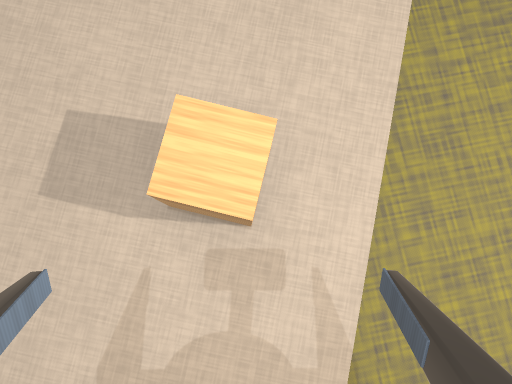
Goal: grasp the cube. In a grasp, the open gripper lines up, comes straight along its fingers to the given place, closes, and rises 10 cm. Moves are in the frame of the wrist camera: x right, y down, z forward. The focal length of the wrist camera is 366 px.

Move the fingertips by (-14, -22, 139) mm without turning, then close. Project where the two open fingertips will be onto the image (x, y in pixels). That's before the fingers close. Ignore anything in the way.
(142, 201) and (294, 201)

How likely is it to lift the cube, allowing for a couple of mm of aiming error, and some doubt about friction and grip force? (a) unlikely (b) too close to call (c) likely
c

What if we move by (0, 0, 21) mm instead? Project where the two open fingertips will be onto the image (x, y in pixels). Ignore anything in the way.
(80, 266) and (362, 266)

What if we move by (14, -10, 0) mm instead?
(94, 249) and (424, 249)

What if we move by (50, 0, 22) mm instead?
(212, 266) and (490, 265)

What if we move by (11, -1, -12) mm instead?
(66, 287) and (432, 286)

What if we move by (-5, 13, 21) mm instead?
(68, 301) and (350, 300)

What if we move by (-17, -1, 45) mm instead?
(68, 253) and (308, 252)

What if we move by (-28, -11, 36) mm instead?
(30, 233) and (285, 233)

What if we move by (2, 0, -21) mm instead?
(10, 299) and (413, 297)
